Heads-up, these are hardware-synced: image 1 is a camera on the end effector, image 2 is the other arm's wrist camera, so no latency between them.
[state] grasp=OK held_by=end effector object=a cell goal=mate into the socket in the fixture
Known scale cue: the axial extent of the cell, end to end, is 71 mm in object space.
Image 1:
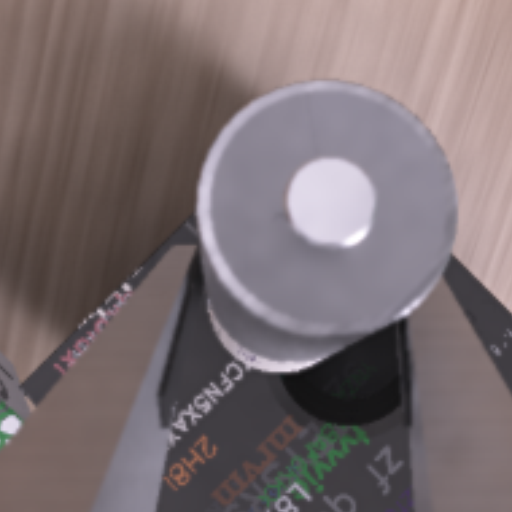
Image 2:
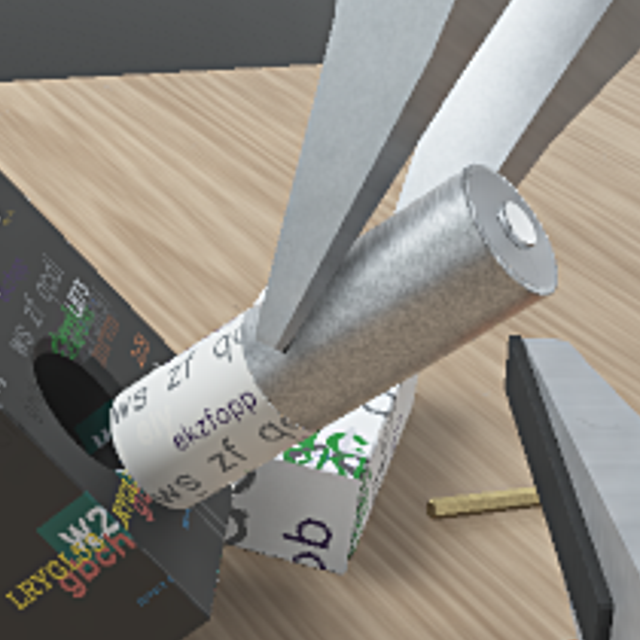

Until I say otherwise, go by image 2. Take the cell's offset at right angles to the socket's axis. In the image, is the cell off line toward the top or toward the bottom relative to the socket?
Toward the bottom
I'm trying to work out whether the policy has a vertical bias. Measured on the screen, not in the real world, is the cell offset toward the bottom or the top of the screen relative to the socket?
Bottom
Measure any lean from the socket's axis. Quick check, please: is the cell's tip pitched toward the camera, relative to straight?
No
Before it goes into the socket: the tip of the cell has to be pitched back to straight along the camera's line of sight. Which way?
Toward the lens
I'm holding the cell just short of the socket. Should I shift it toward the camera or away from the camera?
I should shift it toward the camera.
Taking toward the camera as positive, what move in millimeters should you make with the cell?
5.1 mm
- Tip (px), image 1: (280, 300)
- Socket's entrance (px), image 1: (349, 352)
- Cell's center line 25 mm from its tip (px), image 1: (291, 278)
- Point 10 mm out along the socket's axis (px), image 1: (348, 359)
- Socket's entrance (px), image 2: (91, 404)
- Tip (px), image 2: (157, 448)
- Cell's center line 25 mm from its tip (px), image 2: (273, 376)
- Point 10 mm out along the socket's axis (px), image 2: (138, 367)
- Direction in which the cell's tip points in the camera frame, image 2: [-0.70, 0.49, 0.51]
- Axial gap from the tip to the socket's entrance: 2.0 mm
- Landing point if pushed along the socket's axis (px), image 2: (148, 455)
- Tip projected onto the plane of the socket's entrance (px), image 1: (281, 299)
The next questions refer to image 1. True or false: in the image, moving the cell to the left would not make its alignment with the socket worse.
False
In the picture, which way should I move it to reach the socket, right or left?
right
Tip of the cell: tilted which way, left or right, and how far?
7° to the left
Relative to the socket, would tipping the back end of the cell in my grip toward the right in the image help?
No
